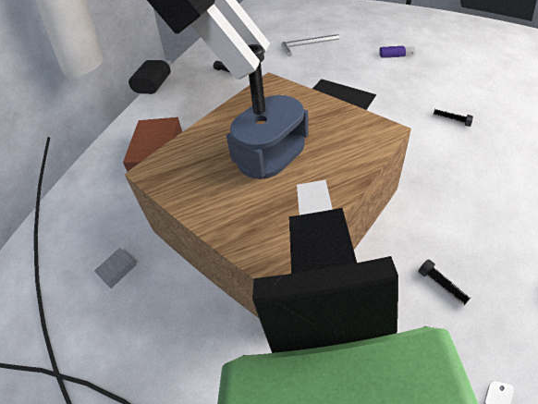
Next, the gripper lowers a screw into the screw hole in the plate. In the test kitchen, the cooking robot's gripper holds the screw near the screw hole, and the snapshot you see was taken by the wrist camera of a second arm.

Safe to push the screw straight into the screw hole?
Yes. It's lined up and straight, so push it straight in.
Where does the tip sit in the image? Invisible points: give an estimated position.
[259, 111]
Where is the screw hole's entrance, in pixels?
[260, 119]
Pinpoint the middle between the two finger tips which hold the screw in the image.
[255, 62]
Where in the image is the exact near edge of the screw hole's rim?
[261, 123]
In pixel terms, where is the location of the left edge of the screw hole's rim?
[253, 120]
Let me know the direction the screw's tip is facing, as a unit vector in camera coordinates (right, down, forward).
[0.06, 0.77, 0.63]
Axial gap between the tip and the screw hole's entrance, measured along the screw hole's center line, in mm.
6.6 mm
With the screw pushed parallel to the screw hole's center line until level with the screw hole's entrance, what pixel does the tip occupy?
[260, 119]
